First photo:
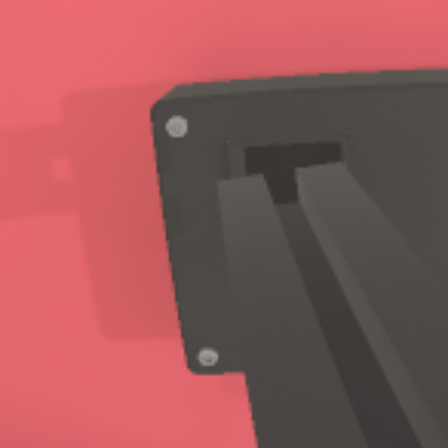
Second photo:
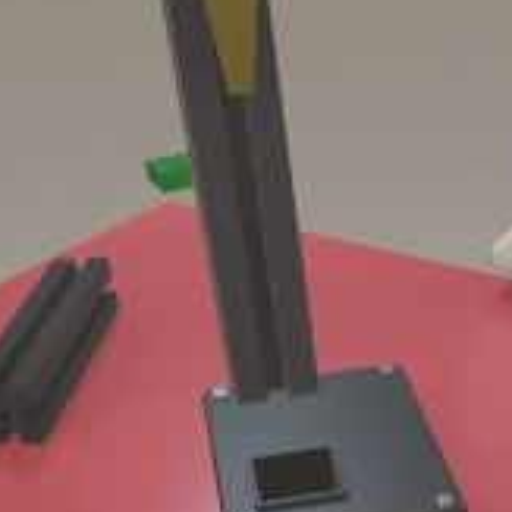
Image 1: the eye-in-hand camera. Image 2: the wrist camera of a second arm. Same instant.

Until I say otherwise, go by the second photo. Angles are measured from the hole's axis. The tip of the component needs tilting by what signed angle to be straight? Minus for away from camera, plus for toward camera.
-9°
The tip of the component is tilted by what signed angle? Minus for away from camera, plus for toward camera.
+9°
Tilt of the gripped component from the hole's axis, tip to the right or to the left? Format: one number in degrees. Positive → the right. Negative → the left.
0
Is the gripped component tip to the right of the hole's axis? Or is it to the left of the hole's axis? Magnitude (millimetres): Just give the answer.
left, 2.5 mm
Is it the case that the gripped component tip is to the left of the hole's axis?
yes
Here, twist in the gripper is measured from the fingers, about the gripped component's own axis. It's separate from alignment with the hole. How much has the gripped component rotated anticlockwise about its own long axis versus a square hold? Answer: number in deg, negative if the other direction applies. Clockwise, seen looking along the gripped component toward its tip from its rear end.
0
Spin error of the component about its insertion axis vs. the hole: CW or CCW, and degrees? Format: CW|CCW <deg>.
CCW 3
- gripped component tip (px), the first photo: (287, 229)
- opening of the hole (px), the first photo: (291, 196)
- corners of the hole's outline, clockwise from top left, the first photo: (232, 148), (343, 140), (348, 243), (243, 250)
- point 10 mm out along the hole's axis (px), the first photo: (290, 212)
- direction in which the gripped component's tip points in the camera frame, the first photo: [-0.26, -0.35, 0.90]
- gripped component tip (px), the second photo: (272, 385)
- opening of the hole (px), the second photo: (295, 473)
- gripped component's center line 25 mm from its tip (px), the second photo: (257, 284)
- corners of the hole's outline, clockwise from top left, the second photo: (251, 458), (329, 446), (342, 489), (260, 502)
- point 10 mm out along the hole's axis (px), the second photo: (291, 441)
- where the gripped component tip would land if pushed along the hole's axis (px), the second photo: (286, 474)
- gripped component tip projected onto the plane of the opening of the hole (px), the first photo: (291, 184)
